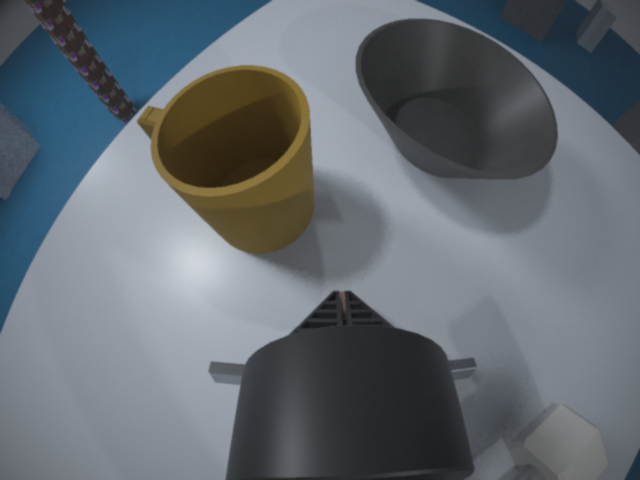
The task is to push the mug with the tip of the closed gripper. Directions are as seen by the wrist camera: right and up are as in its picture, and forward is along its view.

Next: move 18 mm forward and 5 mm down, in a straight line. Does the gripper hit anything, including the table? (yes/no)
no

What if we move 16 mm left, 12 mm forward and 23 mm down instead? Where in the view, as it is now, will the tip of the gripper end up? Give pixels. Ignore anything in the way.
(311, 331)
